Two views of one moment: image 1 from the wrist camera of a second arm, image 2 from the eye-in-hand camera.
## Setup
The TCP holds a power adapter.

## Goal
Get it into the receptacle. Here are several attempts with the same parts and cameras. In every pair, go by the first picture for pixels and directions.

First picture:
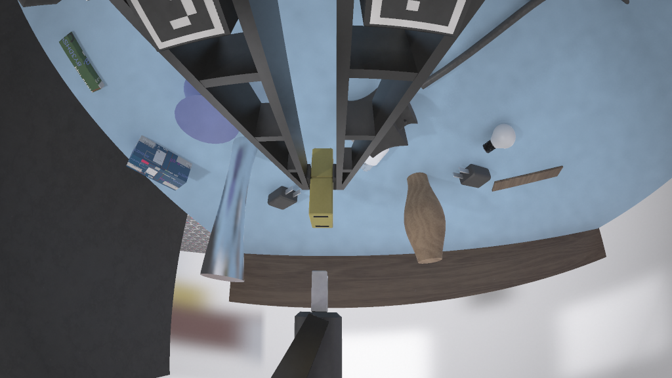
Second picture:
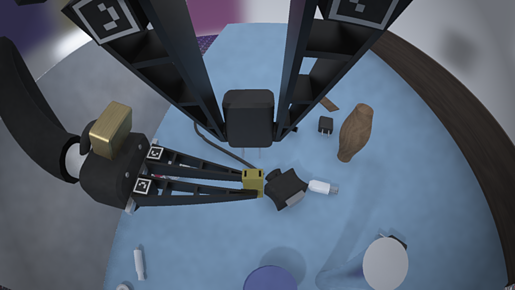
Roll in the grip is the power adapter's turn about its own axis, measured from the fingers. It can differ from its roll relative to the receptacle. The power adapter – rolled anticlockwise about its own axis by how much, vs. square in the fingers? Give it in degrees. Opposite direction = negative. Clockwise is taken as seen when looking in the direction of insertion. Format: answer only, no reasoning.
0
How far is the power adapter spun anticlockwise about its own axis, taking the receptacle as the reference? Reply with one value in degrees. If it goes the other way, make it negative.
0
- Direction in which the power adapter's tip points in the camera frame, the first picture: [0.00, -0.88, 0.48]

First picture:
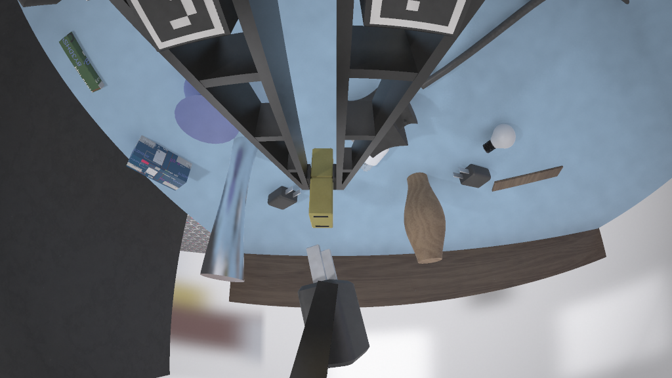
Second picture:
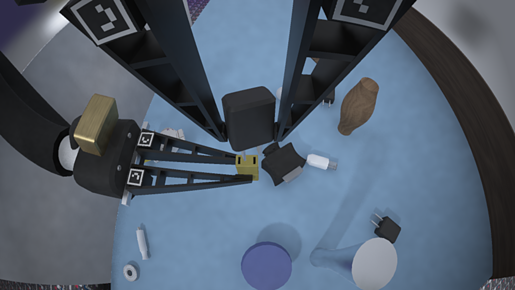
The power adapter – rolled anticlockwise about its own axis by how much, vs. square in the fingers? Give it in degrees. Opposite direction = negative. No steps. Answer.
22
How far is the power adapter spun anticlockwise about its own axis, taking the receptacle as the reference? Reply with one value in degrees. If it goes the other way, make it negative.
22
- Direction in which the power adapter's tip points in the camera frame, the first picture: [-0.22, -0.86, 0.46]

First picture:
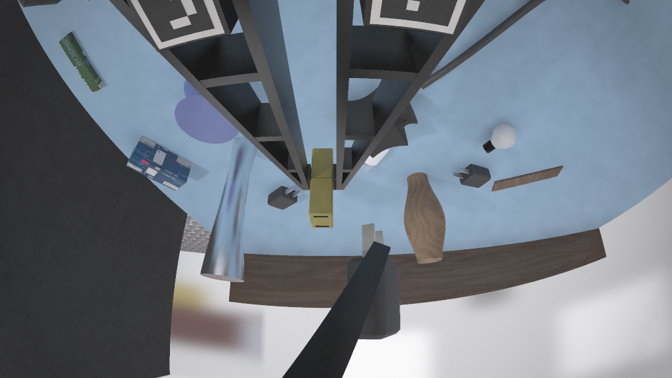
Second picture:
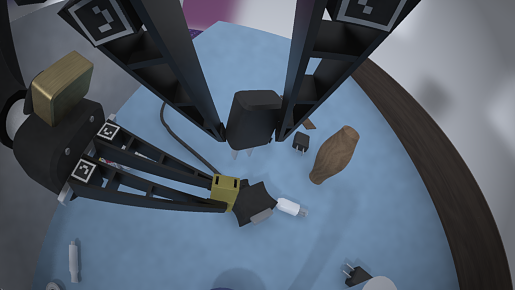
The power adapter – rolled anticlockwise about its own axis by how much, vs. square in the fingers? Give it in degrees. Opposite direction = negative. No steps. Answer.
30
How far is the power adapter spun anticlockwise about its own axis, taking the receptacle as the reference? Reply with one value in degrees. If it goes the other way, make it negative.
29
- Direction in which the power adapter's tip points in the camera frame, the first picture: [0.02, -0.89, 0.46]
